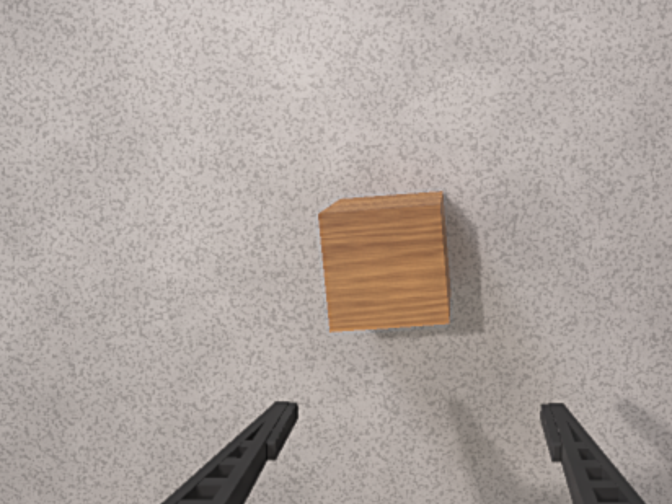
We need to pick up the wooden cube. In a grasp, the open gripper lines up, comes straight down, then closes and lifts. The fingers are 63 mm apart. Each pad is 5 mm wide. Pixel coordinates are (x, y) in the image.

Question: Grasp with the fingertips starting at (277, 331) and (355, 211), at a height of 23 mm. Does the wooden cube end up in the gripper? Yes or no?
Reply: No
